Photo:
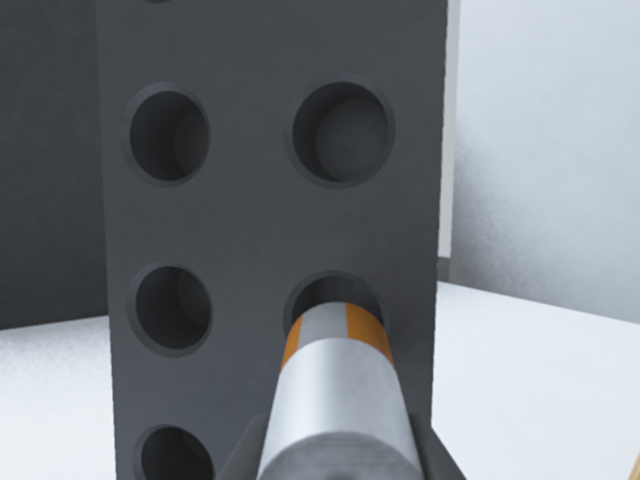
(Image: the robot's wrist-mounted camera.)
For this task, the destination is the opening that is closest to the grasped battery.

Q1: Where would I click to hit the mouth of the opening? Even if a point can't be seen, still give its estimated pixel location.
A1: [334, 324]
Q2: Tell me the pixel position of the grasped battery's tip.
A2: [337, 349]
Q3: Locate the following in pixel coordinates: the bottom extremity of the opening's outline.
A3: [334, 370]
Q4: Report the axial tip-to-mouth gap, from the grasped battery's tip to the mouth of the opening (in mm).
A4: 9.8 mm
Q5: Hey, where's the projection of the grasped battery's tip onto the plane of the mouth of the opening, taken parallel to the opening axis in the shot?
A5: [345, 337]
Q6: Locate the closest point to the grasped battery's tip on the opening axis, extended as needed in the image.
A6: [326, 335]
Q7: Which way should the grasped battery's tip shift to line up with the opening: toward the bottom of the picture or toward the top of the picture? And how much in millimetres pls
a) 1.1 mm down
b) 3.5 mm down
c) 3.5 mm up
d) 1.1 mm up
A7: c
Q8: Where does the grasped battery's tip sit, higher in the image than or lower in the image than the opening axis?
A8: Lower
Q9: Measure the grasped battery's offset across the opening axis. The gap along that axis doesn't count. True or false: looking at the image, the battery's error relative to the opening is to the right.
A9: True
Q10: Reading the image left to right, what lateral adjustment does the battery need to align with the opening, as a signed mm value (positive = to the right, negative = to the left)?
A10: -3.0 mm
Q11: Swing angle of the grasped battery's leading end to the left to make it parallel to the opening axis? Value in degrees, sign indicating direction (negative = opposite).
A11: -13
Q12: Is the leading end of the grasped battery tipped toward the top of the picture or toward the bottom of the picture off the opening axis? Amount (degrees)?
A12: Up, 7 degrees
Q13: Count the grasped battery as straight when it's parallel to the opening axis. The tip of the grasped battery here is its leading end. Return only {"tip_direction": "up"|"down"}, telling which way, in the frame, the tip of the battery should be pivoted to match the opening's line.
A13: {"tip_direction": "down"}
